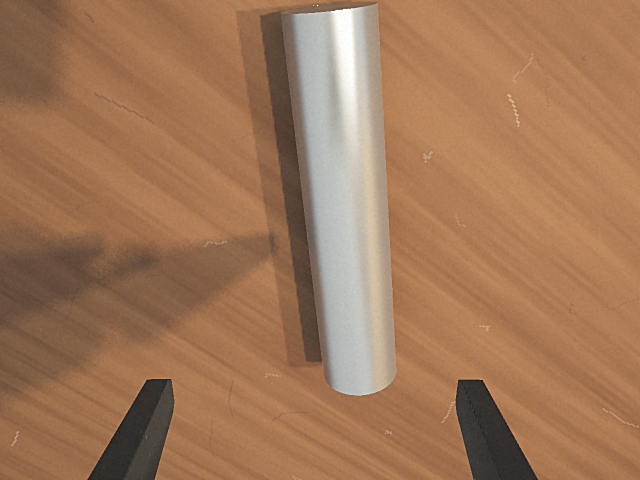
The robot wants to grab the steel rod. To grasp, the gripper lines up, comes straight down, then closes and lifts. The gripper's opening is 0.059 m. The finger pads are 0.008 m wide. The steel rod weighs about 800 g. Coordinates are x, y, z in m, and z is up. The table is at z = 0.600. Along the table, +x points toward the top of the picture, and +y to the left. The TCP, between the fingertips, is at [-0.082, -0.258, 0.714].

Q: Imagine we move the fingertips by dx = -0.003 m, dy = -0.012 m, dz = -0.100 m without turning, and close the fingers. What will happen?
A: It's held firmly, and lifts cleanly.

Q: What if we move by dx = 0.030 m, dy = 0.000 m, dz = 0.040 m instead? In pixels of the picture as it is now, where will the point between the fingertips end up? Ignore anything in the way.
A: [310, 413]

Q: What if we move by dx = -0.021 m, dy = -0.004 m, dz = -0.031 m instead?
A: [330, 374]
